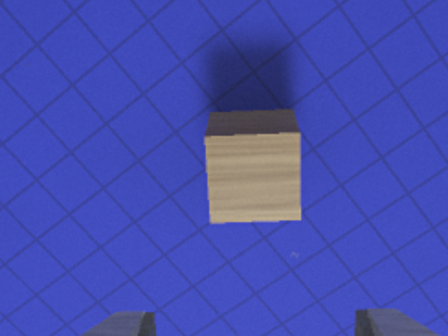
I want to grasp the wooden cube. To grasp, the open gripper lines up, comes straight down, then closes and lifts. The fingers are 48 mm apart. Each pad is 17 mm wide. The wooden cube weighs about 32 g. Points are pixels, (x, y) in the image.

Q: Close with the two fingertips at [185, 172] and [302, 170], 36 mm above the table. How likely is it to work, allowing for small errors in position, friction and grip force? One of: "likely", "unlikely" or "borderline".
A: borderline
